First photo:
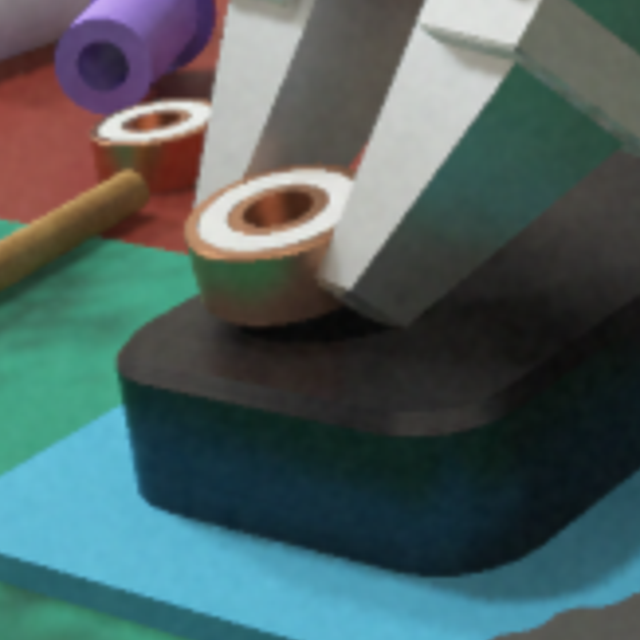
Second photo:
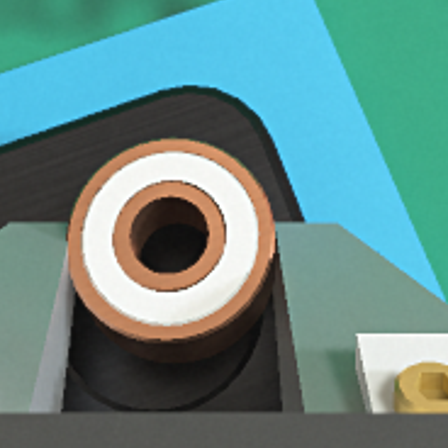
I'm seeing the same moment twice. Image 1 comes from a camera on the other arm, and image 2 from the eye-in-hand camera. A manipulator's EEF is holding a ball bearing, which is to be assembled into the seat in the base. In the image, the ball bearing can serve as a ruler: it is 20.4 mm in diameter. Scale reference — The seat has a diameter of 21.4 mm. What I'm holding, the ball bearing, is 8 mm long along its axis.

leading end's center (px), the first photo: (294, 273)
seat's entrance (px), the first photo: (337, 299)
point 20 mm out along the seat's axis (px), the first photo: (307, 116)
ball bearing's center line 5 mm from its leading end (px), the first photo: (283, 231)
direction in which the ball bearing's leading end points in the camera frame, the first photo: [0.24, 0.94, 0.24]
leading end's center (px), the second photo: (176, 259)
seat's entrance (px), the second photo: (154, 298)
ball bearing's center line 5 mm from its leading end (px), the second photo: (171, 243)
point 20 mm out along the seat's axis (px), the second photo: (143, 259)
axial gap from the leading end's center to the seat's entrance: 3 mm
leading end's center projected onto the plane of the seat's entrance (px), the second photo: (178, 266)
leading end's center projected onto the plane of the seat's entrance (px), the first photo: (299, 303)
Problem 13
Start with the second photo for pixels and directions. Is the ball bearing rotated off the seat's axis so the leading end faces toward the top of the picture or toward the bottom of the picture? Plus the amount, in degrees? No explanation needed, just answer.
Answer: 7 degrees down
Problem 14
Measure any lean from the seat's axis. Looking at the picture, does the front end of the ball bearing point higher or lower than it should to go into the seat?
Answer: lower
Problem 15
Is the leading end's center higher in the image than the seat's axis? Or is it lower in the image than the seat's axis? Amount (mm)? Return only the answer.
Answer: 3 mm higher
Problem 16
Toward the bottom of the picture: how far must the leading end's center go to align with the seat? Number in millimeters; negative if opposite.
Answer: 3
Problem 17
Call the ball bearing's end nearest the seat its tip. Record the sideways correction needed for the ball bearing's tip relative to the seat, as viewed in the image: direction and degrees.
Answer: Left, 4°
